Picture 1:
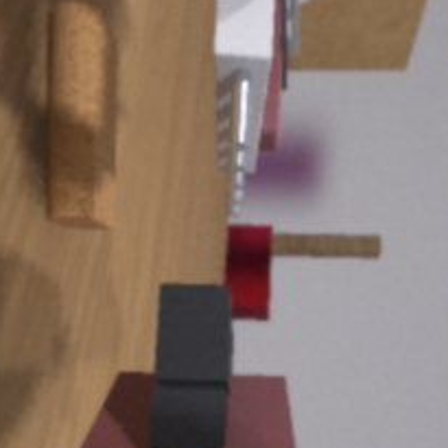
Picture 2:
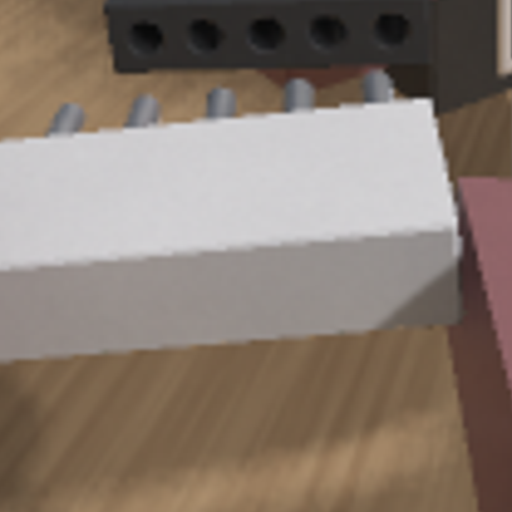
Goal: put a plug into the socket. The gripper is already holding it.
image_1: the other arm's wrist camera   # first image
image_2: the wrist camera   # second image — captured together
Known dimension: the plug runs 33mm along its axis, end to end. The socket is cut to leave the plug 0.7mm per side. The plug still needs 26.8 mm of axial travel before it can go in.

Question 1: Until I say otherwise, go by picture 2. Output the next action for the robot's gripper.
Tilt the plug's back end 4° left and 3° to the far side, pivoting on its leading end. Twist it 2° clockwise, as seen from its back end. Move the plug 2.3 mm right and 4.2 mm to the far side. Then guide it straight in.
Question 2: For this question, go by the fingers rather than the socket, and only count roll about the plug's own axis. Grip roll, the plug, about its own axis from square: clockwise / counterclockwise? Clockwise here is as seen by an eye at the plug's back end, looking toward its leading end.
counterclockwise
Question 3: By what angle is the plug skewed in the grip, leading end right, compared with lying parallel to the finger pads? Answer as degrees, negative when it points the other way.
0
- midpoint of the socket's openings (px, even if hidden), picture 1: (205, 316)
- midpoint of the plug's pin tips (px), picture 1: (235, 186)
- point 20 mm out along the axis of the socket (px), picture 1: (210, 216)
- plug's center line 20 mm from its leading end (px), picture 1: (240, 92)
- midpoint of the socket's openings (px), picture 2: (265, 35)
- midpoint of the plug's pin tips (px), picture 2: (221, 100)
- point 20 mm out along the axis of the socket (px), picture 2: (241, 109)
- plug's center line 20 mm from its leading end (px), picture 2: (202, 204)
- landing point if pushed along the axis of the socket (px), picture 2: (257, 1)
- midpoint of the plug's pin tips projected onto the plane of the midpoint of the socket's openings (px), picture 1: (231, 317)
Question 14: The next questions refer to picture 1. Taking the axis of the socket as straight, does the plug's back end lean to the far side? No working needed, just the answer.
no
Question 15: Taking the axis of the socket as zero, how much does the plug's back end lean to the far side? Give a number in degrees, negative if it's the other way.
-5
